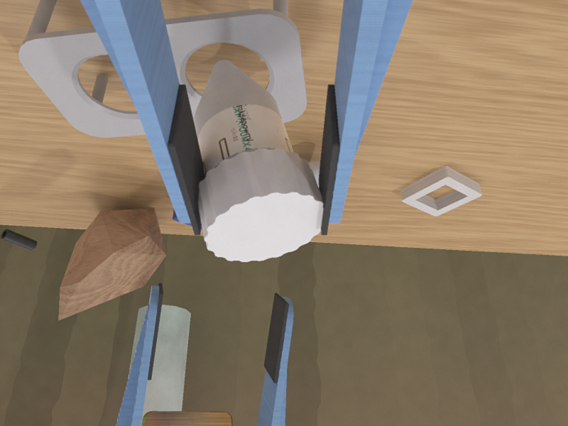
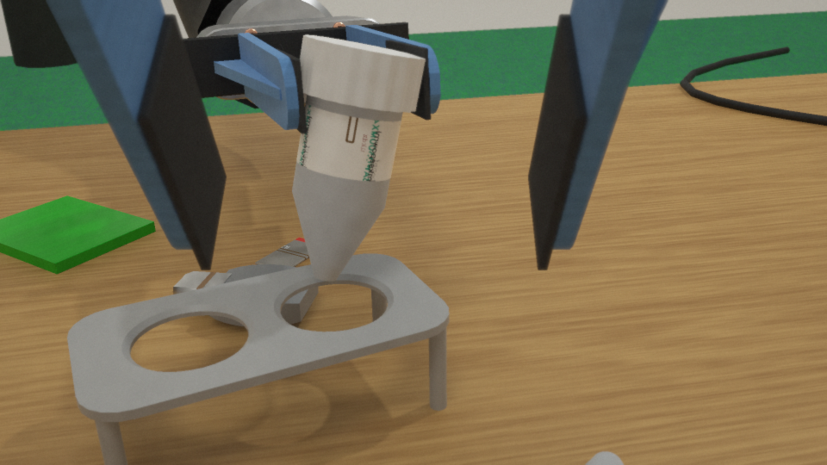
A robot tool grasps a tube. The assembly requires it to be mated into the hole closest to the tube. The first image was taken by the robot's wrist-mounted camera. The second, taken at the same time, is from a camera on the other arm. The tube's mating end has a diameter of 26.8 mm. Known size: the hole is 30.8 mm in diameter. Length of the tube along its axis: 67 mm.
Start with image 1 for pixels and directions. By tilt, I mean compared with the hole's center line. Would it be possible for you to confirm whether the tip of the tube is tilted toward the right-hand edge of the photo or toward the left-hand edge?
It is tilted toward the left-hand edge.

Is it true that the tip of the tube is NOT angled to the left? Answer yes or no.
no

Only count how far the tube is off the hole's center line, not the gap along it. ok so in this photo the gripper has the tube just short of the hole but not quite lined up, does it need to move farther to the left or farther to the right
farther to the right

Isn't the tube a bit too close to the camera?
Yes

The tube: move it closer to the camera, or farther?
Farther

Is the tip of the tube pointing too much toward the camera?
No

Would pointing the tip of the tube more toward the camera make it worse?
No

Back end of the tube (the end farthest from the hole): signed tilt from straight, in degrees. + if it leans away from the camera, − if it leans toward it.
-6.6°
